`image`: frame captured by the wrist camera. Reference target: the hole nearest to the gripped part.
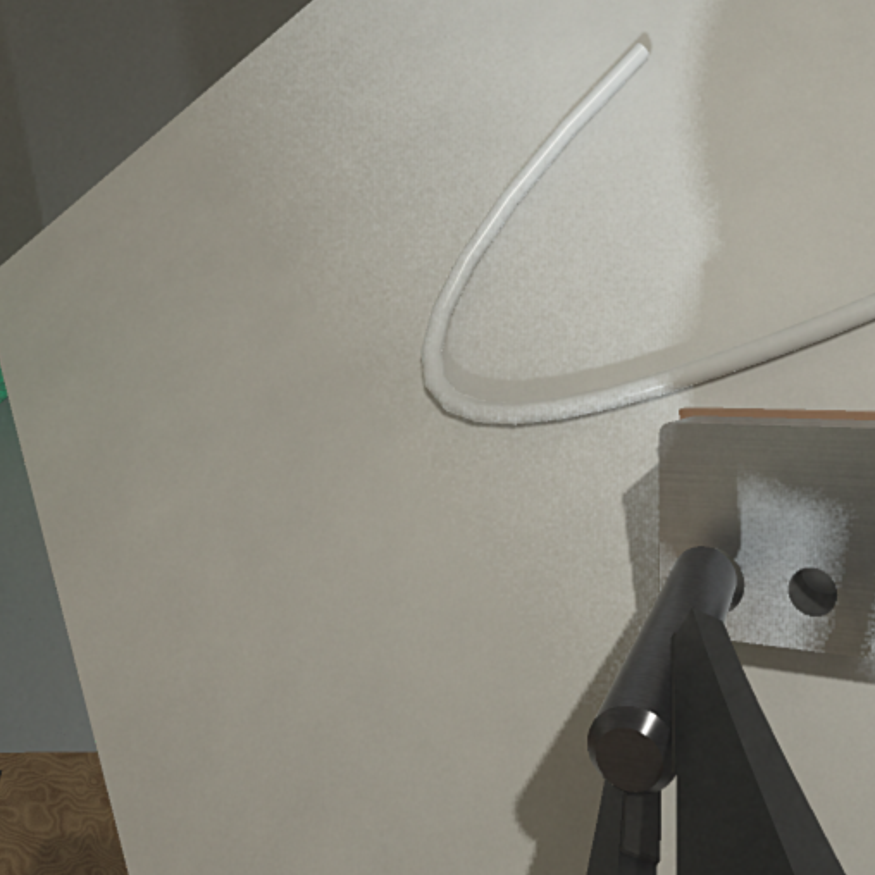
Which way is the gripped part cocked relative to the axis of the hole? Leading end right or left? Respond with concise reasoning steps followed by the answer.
Leading end at [705, 573]
50 mm back along its center line: [646, 716]
If it were straight, that would be at [609, 661]
The difference has a component of 35.1 px right
At about 6.01 px/mm, that's 35.1 / 6.01 = 5.8 mm
Its tail end leans asin(5.8 / 50) = 7° that way, so its leading end points left
=> Left
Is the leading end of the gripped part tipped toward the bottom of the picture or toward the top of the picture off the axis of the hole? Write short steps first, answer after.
Leading end at [705, 573]
50 mm back along its center line: [646, 716]
If it were straight, that would be at [609, 661]
The difference has a component of 52.3 px toward the bottom of the picture
At about 6.48 px/mm, that's 52.3 / 6.48 = 8.1 mm
Its tail end leans asin(8.1 / 50) = 9° that way, so its leading end points toward the top of the picture
=> Up
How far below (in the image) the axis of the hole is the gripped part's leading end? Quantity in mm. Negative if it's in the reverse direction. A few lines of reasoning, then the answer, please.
Leading end at [705, 573], hole at [711, 581]
Gap along the axis ≈ 7.9 mm
Pushed straight in, it lands at [716, 563]
Its miss has a component of 18.5 px toward the top of the picture
Scale that way ≈ 4.41 px/mm
Offset = 18.5 / 4.41 = 4.2 mm
=> -4.2
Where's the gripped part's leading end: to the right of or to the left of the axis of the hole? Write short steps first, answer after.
Leading end at [705, 573], hole at [711, 581]
Gap along the axis ≈ 7.9 mm
Pushed straight in, it lands at [716, 563]
Its miss has a component of 4.4 px right
Scale that way ≈ 4.24 px/mm
Offset = 4.4 / 4.24 = 1.0 mm
=> Right
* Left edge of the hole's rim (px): [680, 578]
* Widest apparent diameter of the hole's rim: 70 px
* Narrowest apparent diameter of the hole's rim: 62 px
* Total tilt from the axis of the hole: 12°
